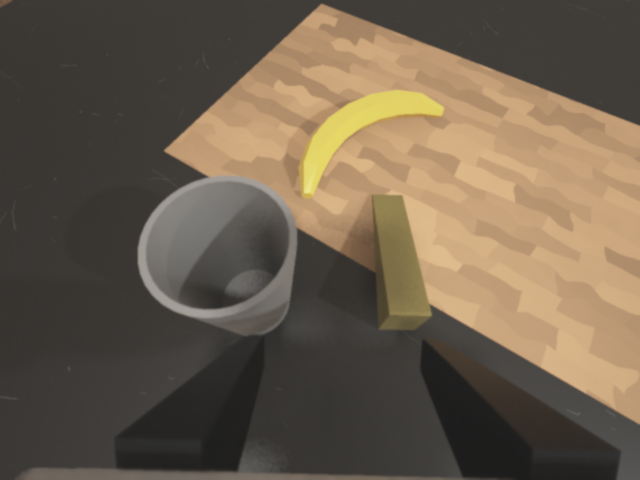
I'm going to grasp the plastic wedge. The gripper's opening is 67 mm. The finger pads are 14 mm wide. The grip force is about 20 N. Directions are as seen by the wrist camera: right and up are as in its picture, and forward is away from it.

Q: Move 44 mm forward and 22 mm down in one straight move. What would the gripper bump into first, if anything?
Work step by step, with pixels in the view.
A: Path of the gripper's tip: (342, 351) to (336, 364)
Height above the table: 87 mm to 37 mm
Nothing is in the way.
Answer: Nothing

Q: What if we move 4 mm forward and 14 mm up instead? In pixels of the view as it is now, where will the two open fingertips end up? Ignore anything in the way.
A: (265, 315) and (418, 319)

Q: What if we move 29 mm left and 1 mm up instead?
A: (196, 348) and (353, 352)

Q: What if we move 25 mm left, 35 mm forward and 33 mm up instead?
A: (228, 267) and (354, 269)
